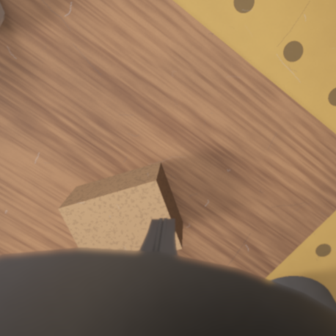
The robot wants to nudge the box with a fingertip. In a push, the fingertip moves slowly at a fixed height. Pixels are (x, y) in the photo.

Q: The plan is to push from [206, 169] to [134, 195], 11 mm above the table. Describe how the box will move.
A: It slides, and turns counterclockwise by about 15° (seen from above).

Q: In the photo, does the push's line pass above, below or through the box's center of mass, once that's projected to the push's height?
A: Above it

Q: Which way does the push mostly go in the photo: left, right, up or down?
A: left
